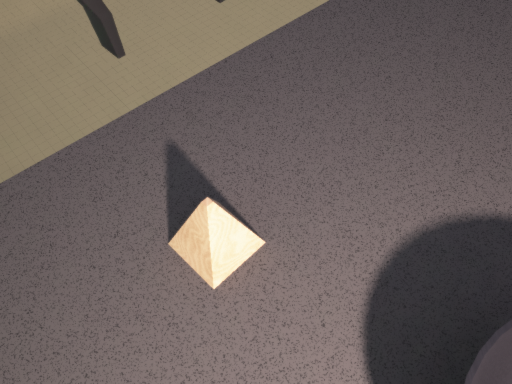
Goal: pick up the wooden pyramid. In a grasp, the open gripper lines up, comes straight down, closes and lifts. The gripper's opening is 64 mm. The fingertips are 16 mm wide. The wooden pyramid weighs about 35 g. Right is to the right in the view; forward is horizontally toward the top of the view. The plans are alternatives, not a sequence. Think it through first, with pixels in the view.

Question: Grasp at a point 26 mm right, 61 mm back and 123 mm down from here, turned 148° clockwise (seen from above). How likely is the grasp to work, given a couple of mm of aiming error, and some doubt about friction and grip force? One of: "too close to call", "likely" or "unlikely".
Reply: Open fingertips: (215, 272) and (240, 194)
Their height above the table: 32 mm
Way in: clear.
The fingers overlap it by 20 mm from their tips.
They meet a corner or a slope.
That's too steep for friction to hold.
Answer: unlikely

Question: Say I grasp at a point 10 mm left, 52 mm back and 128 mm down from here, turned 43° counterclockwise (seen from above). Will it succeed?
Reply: Open fingertips: (173, 265) and (187, 188)
Their height above the table: 27 mm
Way in: clear.
The fingers overlap it by 9 mm from their tips.
They meet a corner or a slope.
That's too steep for friction to hold.
Answer: No.

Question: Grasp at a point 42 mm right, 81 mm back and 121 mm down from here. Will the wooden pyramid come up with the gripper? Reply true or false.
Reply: Open fingertips: (216, 286) and (286, 225)
Their height above the table: 34 mm
Way in: clear.
Between the pads: nothing. They close 20 mm to the side of it.
Answer: false

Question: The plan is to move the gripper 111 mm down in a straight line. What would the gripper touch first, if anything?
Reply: Path of the gripper's tip: (166, 21) to (196, 153)
Height above the table: 156 mm to 44 mm
Nothing is in the way.
Answer: Nothing

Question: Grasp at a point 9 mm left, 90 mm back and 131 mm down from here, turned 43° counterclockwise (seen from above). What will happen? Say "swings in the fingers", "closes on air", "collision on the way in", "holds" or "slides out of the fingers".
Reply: Open fingertips: (168, 322) and (183, 233)
Their height above the table: 25 mm
Way in: a finger hits the wooden pyramid at (192, 218).
Answer: collision on the way in
